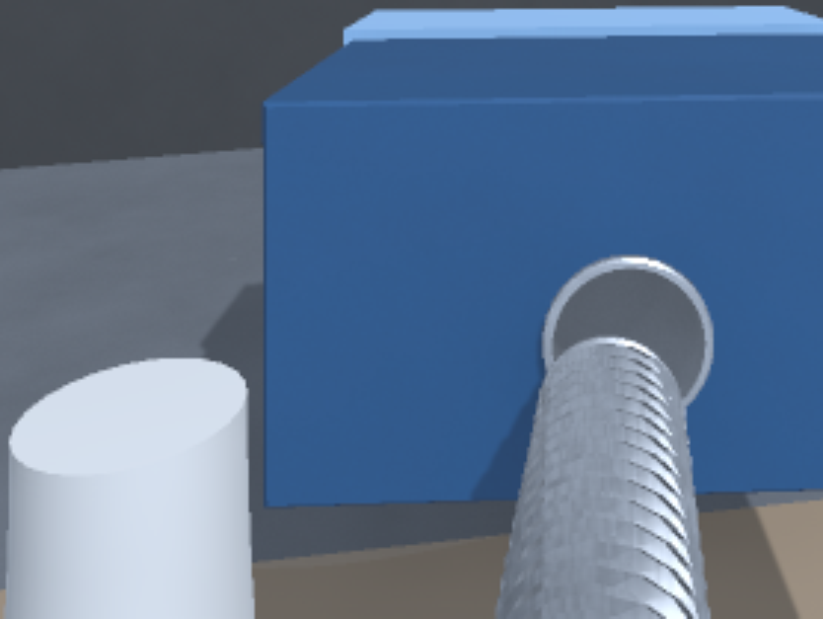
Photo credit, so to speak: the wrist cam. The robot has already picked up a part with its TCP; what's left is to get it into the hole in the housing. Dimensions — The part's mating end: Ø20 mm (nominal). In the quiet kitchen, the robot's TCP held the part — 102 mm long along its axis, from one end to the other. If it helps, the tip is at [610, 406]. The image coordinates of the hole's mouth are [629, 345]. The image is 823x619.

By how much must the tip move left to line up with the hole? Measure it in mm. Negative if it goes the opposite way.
-4.2
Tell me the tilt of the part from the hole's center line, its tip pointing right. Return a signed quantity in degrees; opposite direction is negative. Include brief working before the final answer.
Tip at [610, 406]
30 mm back along its center line: [604, 562]
If it were straight, that would be at [640, 566]
The difference has a component of 33.9 px left
At about 9.9 px/mm, that's 33.9 / 9.9 = 3.4 mm
Its back end leans asin(3.4 / 30) = 7° that way, so its tip points right
So: 7
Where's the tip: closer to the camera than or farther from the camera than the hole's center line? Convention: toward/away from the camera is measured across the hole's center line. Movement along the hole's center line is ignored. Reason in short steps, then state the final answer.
Tip at [610, 406], hole at [629, 345]
Gap along the axis ≈ 1.2 mm
Pushed straight in, it lands at [609, 401]
Its miss has a component of 49.6 px farther from the camera
Scale that way ≈ 7.38 px/mm
Offset = 49.6 / 7.38 = 6.7 mm
So: Farther
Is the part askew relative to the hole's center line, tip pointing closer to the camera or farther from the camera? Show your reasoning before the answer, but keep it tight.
If it were straight, the part would be seen about 29° from end-on
It's seen about 28° from end-on
Its back end leans 29 - 28 = 1° closer to the camera, so its tip points farther from the camera
So: Farther
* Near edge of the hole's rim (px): [612, 270]
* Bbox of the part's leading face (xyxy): [544, 338, 677, 474]
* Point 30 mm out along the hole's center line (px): [664, 483]
